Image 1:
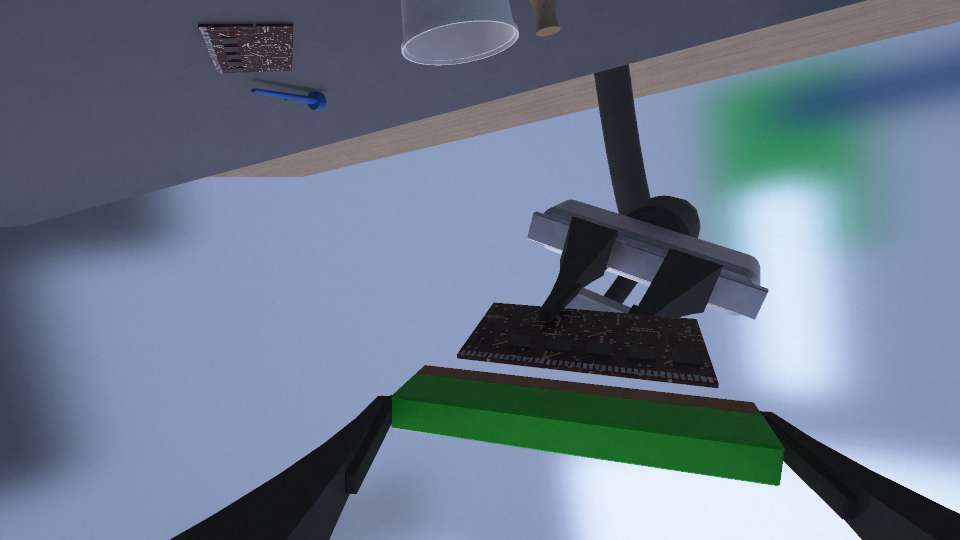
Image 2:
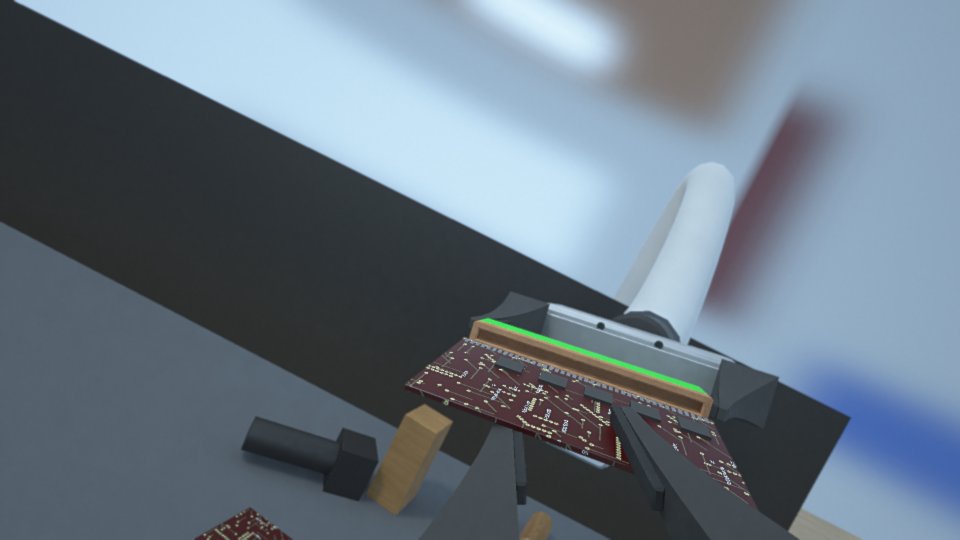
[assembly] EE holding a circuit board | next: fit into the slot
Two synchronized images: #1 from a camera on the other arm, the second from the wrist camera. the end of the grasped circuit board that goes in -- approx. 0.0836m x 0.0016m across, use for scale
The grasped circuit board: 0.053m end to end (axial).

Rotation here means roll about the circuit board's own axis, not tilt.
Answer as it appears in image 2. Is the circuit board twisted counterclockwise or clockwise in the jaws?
clockwise

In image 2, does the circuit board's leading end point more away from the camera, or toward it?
away

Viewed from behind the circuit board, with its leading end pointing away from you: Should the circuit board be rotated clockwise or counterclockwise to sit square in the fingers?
counterclockwise

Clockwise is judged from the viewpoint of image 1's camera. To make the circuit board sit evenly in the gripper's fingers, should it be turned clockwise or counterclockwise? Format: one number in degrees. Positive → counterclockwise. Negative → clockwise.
-14
